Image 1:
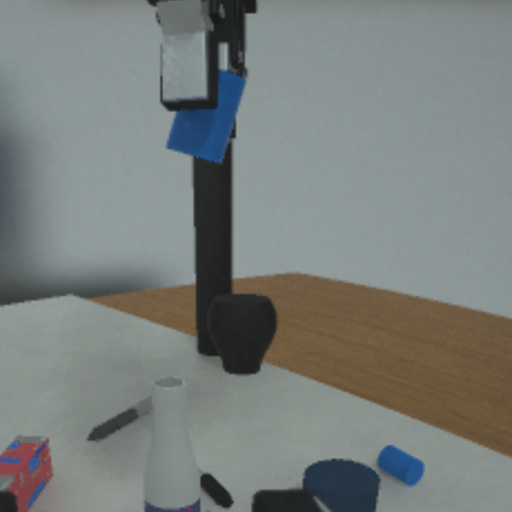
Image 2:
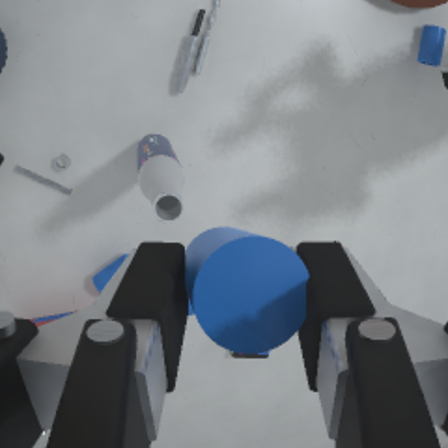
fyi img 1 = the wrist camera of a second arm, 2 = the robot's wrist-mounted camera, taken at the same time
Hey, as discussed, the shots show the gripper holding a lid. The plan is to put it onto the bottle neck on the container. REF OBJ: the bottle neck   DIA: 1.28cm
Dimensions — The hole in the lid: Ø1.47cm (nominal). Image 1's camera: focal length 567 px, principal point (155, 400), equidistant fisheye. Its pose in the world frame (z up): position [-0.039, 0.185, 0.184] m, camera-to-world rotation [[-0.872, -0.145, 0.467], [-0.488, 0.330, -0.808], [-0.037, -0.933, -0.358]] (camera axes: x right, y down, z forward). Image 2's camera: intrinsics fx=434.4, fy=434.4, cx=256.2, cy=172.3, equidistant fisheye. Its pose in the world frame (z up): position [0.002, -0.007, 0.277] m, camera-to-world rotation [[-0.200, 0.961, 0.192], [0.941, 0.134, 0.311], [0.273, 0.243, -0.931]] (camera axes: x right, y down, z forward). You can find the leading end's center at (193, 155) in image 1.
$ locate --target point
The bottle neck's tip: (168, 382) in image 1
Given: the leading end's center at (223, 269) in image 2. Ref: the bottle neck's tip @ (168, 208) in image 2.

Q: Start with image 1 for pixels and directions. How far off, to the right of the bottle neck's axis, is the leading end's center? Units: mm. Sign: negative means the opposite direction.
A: 10.4

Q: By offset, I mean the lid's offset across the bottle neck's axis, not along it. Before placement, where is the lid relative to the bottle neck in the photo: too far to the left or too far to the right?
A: It's too far to the right.

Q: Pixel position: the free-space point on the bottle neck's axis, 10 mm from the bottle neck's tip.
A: (168, 355)

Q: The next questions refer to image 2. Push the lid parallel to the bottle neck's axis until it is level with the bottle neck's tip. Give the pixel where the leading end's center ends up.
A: (181, 176)

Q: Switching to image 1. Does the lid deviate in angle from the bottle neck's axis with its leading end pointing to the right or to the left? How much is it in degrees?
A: 18° left

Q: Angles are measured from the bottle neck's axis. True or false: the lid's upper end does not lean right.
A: false

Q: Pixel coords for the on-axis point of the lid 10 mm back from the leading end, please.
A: (202, 126)

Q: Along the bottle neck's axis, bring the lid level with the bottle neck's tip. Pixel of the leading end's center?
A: (198, 390)

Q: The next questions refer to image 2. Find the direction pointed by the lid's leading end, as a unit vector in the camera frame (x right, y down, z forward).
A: [-0.23, 0.07, 0.97]

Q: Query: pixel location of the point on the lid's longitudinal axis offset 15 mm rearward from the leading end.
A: (237, 281)

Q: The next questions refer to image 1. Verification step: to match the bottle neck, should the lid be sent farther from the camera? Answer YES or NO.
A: YES

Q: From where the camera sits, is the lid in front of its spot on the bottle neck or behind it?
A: in front
